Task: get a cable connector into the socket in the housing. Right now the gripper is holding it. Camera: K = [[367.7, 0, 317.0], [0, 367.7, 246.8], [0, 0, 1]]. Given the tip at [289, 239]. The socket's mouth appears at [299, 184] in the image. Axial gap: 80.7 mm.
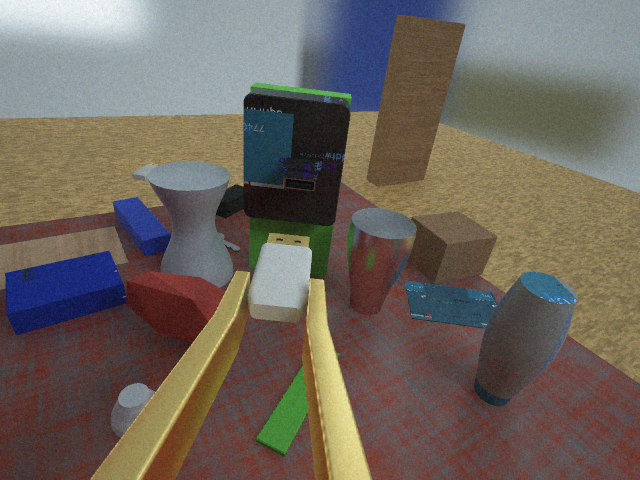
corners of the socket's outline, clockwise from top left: [285, 178], [314, 181], [313, 190], [284, 186]
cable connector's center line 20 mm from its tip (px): [284, 264]
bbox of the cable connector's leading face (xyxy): [269, 232, 309, 246]
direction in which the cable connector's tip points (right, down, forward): [0.04, -0.56, 0.83]
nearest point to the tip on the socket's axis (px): [283, 247]
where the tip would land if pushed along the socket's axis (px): [303, 177]
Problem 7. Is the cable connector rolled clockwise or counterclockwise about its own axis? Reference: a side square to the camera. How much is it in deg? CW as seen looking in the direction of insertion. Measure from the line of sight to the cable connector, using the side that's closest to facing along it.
counterclockwise, 6 degrees
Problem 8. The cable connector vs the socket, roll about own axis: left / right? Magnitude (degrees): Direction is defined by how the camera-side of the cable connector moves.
0 degrees
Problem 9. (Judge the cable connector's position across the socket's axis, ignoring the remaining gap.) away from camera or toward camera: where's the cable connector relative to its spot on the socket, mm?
toward camera, 5.3 mm
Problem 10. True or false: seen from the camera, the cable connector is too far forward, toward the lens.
True
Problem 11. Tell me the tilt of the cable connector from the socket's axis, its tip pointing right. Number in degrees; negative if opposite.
-1
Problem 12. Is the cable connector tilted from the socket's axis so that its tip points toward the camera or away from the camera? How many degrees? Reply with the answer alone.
toward, 2 degrees
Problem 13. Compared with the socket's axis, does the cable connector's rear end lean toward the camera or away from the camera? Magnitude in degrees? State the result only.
away, 2 degrees
